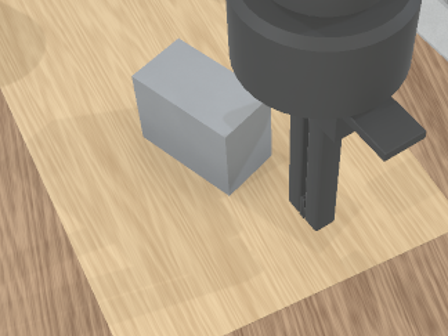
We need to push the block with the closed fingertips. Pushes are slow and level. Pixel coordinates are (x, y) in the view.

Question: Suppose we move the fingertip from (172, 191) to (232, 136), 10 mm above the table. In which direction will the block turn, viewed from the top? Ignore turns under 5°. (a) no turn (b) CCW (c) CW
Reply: b
